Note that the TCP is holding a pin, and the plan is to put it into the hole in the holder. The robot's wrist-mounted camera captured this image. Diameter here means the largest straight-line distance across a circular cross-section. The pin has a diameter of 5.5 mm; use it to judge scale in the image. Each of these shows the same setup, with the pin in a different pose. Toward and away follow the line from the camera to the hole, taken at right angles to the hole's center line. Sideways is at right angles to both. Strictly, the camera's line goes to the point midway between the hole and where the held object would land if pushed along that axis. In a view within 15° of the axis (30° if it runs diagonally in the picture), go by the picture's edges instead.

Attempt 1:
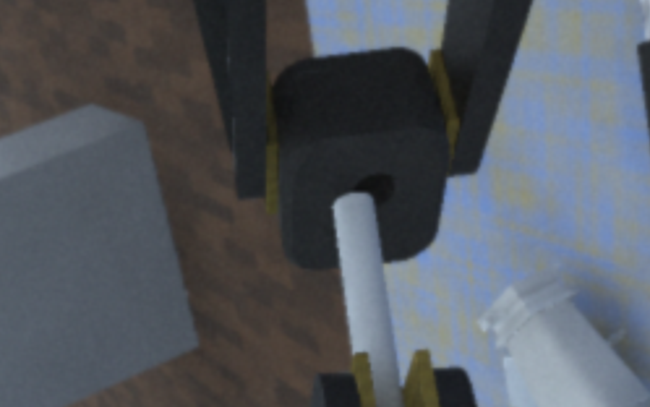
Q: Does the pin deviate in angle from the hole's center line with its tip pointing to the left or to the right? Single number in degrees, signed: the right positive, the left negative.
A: 2

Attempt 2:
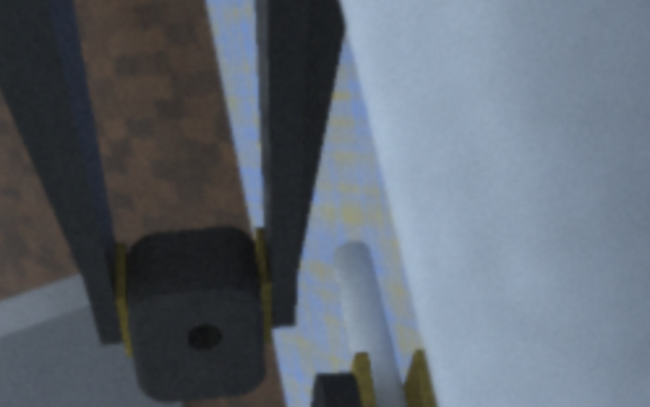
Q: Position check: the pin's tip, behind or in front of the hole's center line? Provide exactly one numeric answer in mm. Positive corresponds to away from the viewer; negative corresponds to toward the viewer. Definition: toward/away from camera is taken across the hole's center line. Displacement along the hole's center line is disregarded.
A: -18
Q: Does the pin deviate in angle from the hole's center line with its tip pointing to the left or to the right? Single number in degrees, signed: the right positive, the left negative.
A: 0

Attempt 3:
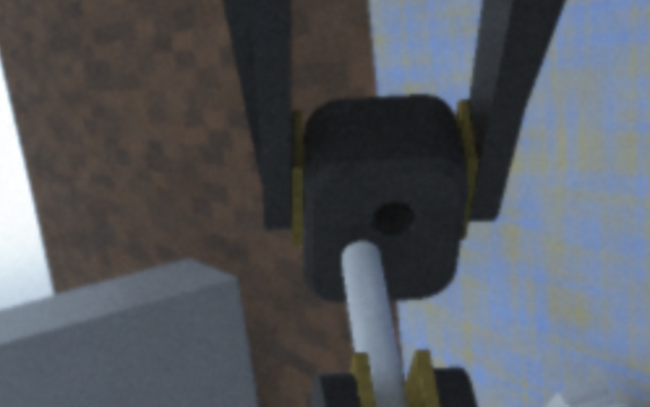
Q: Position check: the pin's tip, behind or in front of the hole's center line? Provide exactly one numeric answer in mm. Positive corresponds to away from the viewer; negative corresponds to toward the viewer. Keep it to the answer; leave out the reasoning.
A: 4
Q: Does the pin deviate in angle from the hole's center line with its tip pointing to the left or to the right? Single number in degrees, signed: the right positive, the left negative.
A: -3

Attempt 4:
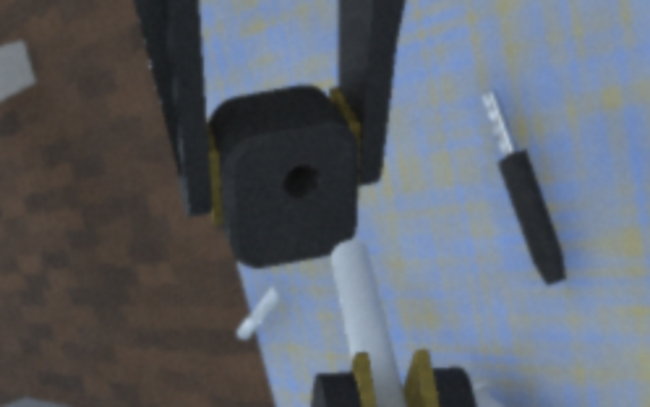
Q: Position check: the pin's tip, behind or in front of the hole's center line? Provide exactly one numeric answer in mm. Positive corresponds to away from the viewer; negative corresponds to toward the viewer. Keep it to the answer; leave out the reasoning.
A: -1
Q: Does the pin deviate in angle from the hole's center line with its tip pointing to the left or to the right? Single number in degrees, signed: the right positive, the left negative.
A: 10

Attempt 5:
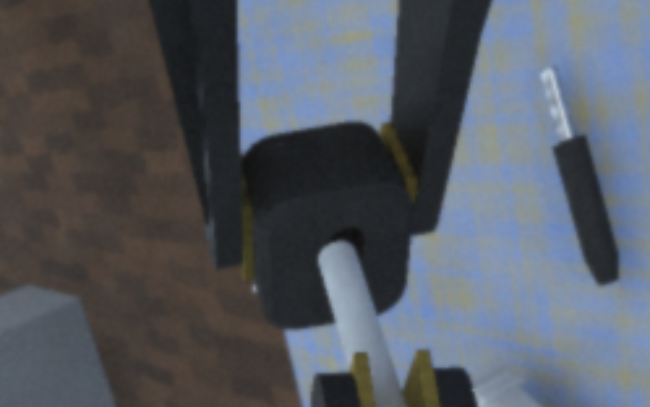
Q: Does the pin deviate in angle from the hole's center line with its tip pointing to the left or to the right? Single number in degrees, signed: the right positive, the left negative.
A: 3
